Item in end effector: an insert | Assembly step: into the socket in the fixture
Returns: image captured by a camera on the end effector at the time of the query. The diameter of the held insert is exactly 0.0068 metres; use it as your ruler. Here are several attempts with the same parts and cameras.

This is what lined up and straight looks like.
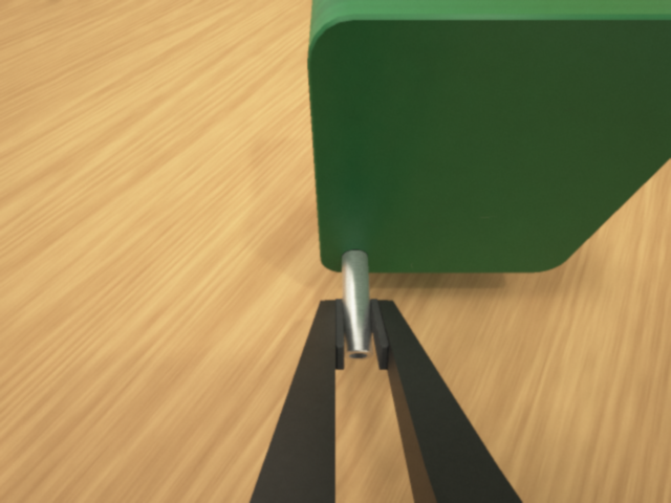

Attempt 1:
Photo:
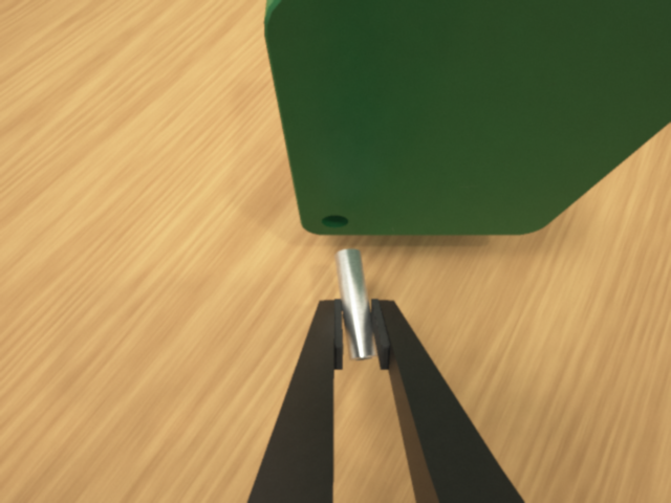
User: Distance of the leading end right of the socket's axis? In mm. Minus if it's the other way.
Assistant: +3

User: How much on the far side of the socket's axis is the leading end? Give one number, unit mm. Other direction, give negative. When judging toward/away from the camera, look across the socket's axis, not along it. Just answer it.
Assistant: +1

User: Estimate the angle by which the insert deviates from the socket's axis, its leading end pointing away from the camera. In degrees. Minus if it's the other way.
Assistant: 0

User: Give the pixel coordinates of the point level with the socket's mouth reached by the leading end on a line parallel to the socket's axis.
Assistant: (347, 223)

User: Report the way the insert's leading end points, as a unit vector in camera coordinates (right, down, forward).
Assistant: [-0.13, -0.92, 0.38]

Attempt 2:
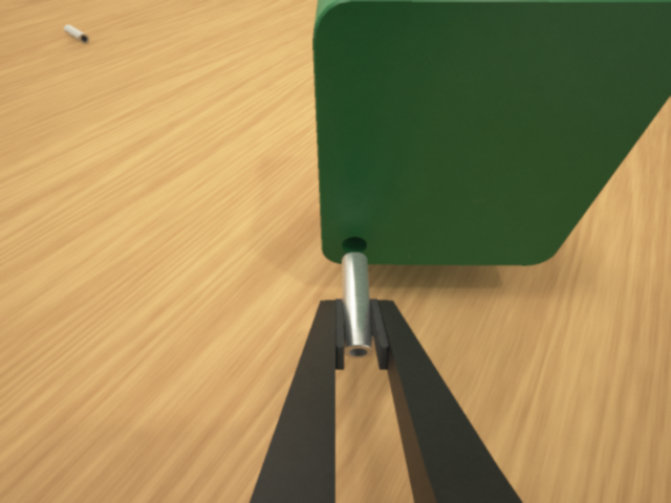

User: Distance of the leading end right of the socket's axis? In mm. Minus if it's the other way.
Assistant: 0

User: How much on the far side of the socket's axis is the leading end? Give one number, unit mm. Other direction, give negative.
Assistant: 0

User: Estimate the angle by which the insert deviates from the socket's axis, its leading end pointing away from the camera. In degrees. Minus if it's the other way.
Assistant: 0

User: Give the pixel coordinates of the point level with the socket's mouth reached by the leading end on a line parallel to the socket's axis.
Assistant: (354, 245)

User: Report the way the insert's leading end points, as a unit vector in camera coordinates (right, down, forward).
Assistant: [0.00, -0.76, 0.65]

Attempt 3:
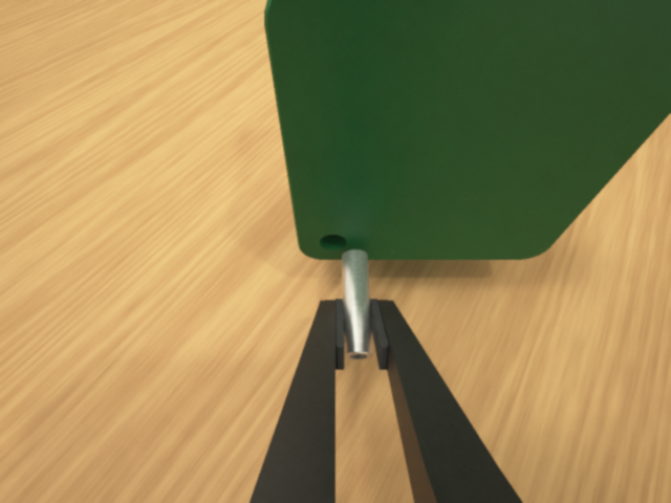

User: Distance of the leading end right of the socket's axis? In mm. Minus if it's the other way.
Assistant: +6

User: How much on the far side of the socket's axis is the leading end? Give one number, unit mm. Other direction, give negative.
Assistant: +4

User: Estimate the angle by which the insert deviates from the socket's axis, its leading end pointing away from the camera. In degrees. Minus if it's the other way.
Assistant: -2

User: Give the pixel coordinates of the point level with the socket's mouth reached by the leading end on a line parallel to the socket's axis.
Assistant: (354, 250)

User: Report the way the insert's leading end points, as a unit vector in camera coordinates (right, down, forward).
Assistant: [0.00, -0.86, 0.52]

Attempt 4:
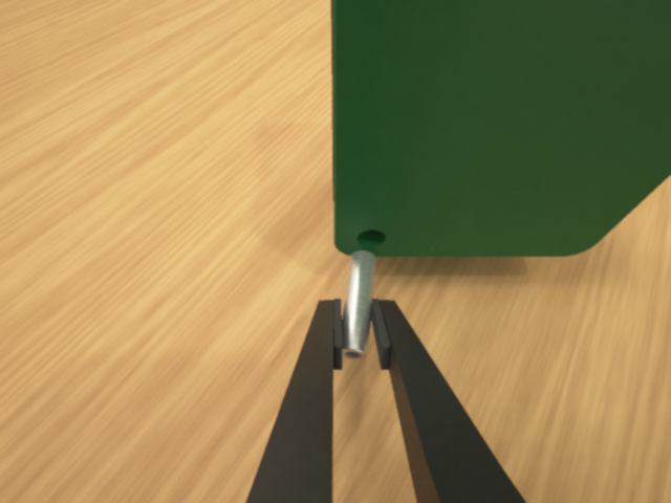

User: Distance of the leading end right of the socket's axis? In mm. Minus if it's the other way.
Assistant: -2

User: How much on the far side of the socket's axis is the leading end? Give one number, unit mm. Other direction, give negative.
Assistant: +8

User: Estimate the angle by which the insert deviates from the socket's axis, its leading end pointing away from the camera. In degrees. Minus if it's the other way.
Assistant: +2

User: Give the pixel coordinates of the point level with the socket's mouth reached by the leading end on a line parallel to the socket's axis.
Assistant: (363, 256)

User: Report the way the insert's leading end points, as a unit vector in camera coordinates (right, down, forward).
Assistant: [0.13, -0.82, 0.56]

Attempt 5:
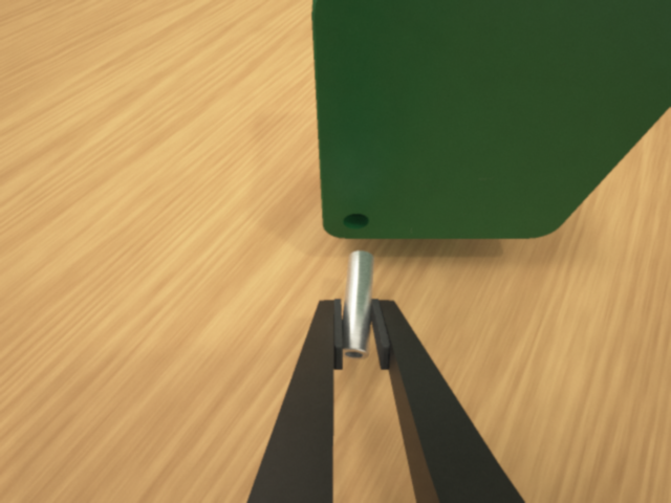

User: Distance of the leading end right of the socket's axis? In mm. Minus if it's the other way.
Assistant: +1

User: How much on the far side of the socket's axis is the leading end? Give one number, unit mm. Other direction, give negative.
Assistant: +3

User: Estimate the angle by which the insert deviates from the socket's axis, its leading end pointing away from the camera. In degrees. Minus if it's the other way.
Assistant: +4

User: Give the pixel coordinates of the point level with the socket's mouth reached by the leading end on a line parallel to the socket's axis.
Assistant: (360, 227)

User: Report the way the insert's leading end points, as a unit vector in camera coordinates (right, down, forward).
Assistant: [0.11, -0.81, 0.57]

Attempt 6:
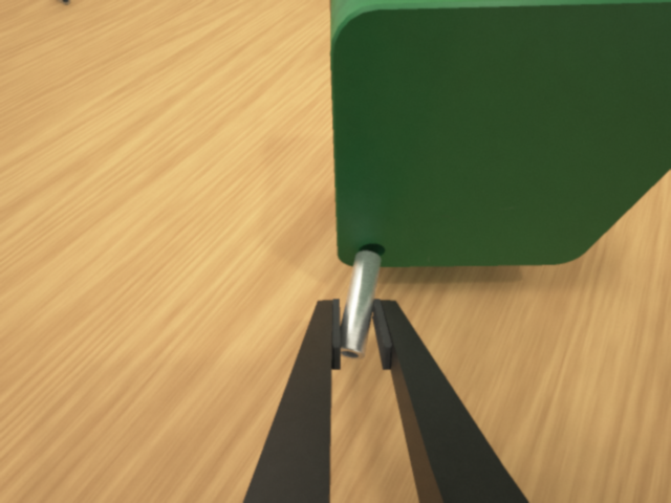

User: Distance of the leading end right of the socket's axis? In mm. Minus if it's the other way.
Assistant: -1

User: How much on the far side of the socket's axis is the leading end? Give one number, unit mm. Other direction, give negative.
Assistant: +1

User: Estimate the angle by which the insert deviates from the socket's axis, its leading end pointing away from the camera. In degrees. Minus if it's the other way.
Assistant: +2

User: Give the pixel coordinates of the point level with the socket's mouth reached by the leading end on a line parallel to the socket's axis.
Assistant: (367, 252)

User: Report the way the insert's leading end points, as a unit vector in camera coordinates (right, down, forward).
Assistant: [0.21, -0.81, 0.55]

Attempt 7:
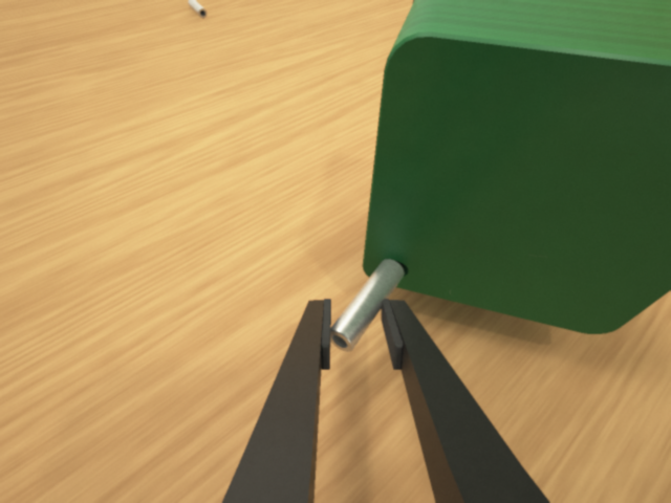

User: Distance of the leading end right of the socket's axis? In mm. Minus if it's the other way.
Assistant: -1

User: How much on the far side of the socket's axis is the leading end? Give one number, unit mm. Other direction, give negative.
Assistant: -1

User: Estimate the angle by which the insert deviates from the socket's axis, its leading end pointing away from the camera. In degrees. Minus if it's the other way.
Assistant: +6

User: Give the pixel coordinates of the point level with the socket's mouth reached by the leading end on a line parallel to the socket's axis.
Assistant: (393, 265)

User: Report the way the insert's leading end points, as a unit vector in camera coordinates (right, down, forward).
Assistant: [0.54, -0.58, 0.60]
